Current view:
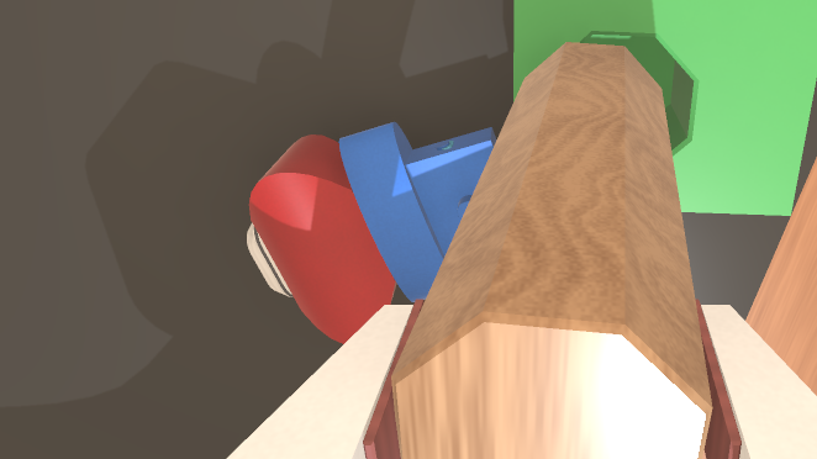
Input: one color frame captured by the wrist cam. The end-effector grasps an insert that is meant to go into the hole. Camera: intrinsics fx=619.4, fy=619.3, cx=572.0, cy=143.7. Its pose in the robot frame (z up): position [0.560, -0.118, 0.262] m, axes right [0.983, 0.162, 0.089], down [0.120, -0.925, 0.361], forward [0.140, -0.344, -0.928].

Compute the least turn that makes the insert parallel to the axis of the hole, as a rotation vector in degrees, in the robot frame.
[-5, 4, 0]
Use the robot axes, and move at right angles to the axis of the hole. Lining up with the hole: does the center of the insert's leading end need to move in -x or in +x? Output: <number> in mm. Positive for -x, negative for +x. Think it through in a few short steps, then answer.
Move right ≈ 6.7 mm, along [0.94, 0.33, 0.09]
Move away from the camera ≈ 1.7 mm, along [0.33, -0.94, 0.02]
x: 6.7 × 0.94 + 1.7 × 0.33 = 6.9 mm
So: -6.9
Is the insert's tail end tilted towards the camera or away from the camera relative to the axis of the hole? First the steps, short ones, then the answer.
Leading end at (591, 108)
50 mm back along its center line: (576, 220)
If it were straight, that would be at (600, 201)
The difference has a component of 15.2 px away from the camera
At about 5.45 px/mm, that's 15.2 / 5.45 = 2.8 mm
Its tail end leans asin(2.8 / 50) = 3° that way, so its leading end points towards the camera
So: Away
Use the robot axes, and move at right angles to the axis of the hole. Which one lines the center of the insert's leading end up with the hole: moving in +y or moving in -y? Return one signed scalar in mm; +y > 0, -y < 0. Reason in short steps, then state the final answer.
Move right ≈ 6.7 mm, along [0.94, 0.33, 0.09]
Move away from the camera ≈ 1.7 mm, along [0.33, -0.94, 0.02]
y: 6.7 × 0.33 + 1.7 × -0.94 = 0.6 mm
So: 0.6
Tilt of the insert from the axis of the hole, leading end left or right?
Right
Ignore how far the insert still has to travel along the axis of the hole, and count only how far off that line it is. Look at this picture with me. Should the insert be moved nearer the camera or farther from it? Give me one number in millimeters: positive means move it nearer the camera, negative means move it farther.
-1.7 mm
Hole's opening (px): (619, 108)
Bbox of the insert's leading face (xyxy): [526, 44, 657, 167]
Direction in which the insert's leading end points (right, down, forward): [0.08, -0.42, 0.90]
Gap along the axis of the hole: 1.8 mm
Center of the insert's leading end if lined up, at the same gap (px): (619, 110)
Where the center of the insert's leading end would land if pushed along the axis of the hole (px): (590, 106)
